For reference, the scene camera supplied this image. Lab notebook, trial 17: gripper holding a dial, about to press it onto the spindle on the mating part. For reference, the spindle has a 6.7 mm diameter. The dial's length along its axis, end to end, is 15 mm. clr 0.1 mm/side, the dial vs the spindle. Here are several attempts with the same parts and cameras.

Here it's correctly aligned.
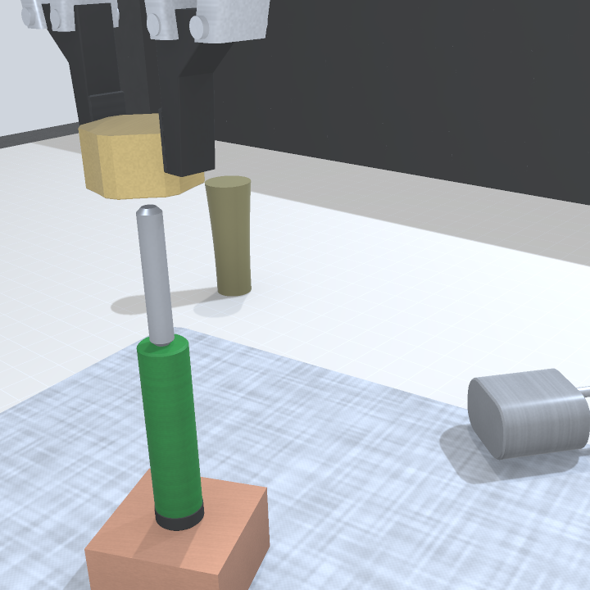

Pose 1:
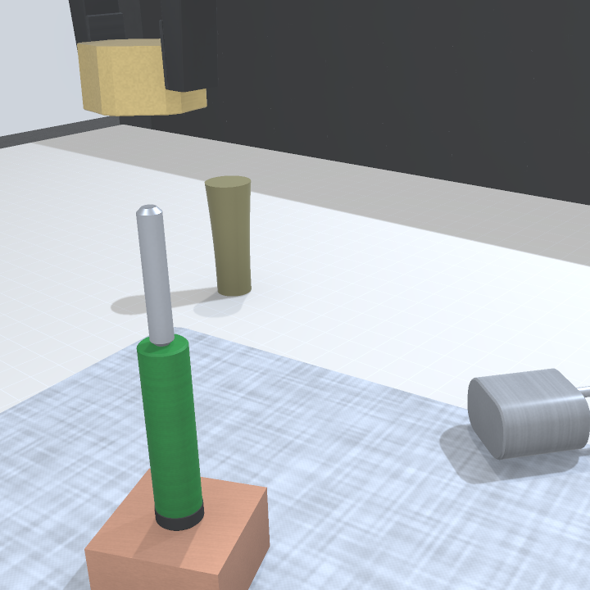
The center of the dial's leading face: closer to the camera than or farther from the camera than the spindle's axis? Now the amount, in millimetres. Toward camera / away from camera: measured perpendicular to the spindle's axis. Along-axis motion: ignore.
closer, 0.6 mm
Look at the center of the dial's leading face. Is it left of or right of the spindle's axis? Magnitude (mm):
right, 1.8 mm
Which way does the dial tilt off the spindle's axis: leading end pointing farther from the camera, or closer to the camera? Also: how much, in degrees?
closer, 2°
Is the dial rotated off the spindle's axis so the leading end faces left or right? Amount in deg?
left, 1°
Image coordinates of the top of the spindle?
(148, 206)
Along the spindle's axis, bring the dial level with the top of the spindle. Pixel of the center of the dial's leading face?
(155, 206)

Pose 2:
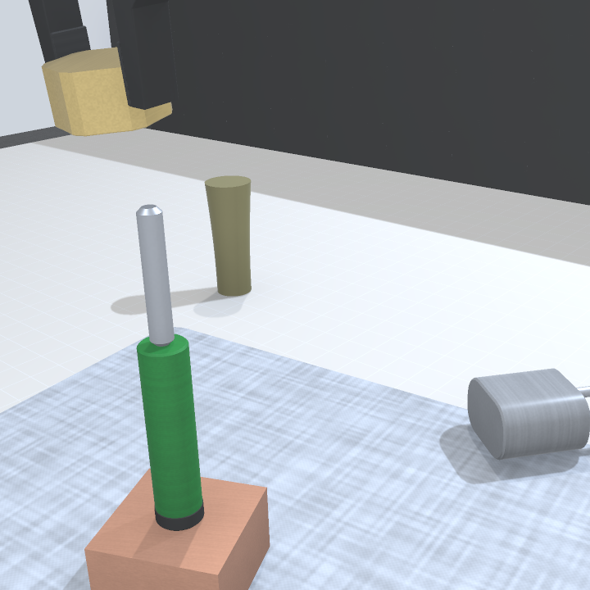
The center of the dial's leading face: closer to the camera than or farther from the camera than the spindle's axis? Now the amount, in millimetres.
farther, 9.9 mm
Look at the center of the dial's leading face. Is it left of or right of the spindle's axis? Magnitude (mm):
left, 6.1 mm
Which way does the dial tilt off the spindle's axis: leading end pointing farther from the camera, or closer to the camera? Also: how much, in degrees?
farther, 4°
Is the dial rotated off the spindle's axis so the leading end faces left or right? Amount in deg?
right, 5°
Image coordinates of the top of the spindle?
(148, 206)
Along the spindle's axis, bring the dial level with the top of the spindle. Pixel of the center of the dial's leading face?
(123, 198)

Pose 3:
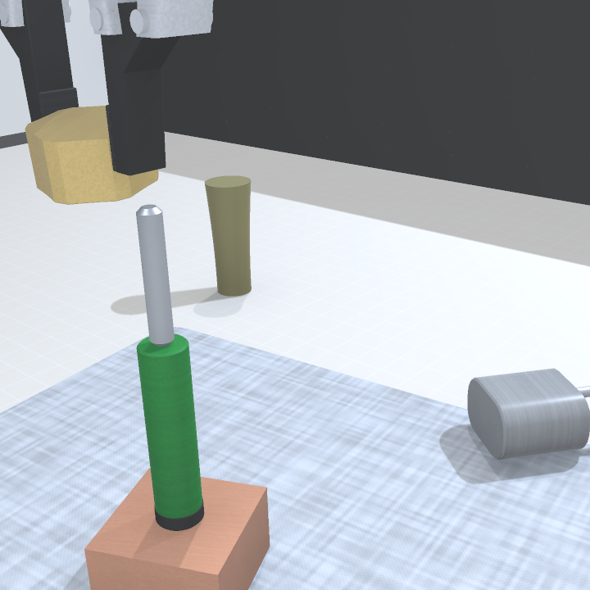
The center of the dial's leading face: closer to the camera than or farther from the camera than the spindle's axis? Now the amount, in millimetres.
closer, 0.9 mm
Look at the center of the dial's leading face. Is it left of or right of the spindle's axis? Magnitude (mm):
left, 11.5 mm
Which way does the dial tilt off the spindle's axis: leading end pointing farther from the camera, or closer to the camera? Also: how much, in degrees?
farther, 7°
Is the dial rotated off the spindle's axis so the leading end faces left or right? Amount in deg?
right, 2°
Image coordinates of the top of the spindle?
(148, 206)
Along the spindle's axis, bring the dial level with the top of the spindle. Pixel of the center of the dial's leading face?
(102, 211)

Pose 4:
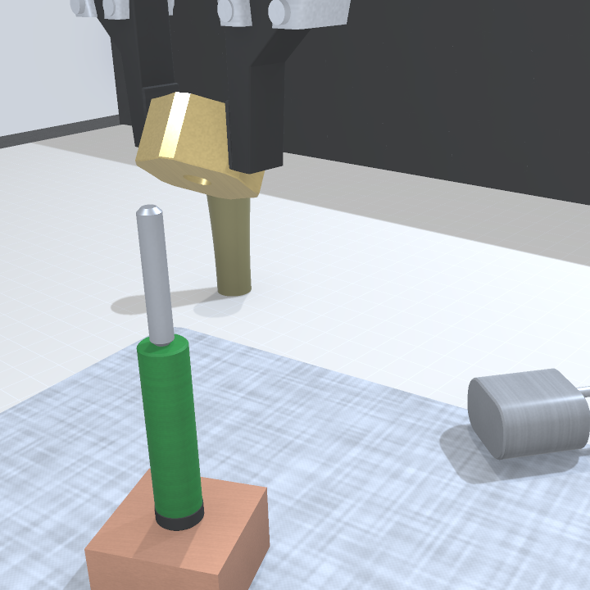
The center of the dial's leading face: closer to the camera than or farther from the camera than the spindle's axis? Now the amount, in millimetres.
closer, 17.0 mm
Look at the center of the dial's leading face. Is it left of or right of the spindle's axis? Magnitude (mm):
right, 12.3 mm
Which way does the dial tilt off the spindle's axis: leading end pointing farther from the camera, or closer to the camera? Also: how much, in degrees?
closer, 27°
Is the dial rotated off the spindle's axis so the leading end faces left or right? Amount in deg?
left, 19°
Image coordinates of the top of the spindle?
(148, 206)
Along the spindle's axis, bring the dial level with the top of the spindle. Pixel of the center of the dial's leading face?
(200, 222)

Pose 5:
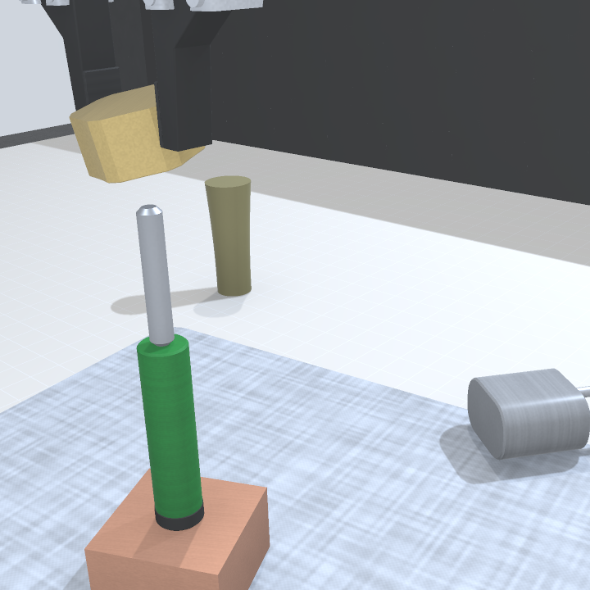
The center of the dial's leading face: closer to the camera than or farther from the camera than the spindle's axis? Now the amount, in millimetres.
closer, 0.8 mm
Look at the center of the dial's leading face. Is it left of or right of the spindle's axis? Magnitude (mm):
right, 1.0 mm
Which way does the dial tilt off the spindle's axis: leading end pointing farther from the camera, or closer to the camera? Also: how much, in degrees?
farther, 2°
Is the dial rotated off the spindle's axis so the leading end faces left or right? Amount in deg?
right, 11°
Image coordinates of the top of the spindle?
(148, 206)
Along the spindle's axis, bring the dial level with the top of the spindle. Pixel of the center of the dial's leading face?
(152, 207)

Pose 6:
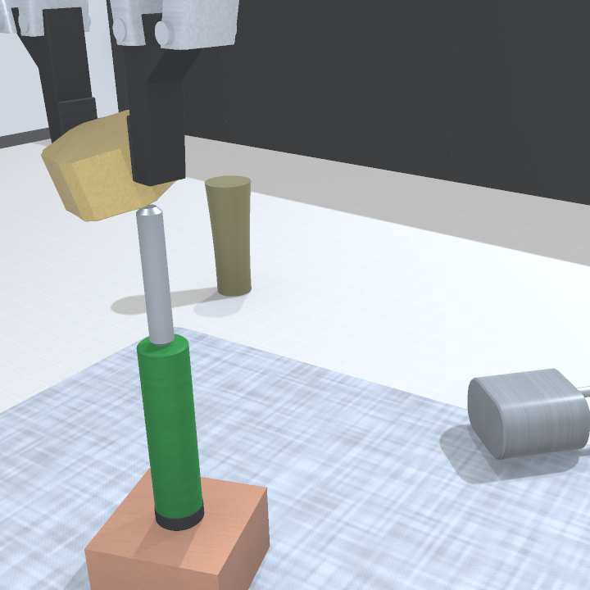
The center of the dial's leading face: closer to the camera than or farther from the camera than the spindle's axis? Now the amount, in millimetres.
closer, 3.8 mm
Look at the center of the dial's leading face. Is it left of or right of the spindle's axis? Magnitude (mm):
left, 5.6 mm
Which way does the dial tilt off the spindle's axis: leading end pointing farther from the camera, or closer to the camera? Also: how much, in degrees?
farther, 7°
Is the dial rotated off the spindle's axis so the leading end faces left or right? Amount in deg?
right, 15°
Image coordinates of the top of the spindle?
(148, 206)
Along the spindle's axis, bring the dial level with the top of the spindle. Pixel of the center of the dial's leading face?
(126, 212)

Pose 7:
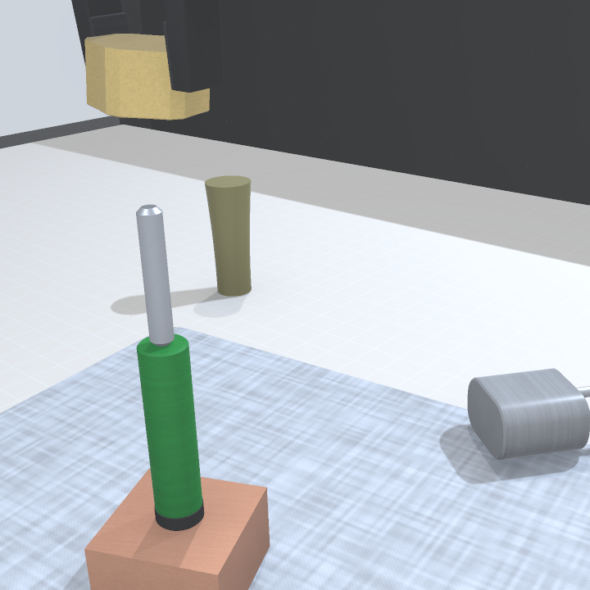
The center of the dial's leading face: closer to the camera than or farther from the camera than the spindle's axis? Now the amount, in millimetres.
farther, 1.6 mm
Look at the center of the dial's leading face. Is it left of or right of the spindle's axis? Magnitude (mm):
right, 2.6 mm
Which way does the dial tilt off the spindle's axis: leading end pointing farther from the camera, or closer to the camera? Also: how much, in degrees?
farther, 3°
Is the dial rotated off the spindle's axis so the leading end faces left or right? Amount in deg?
left, 5°
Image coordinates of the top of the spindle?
(148, 206)
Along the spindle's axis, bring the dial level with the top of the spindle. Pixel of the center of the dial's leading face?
(158, 204)
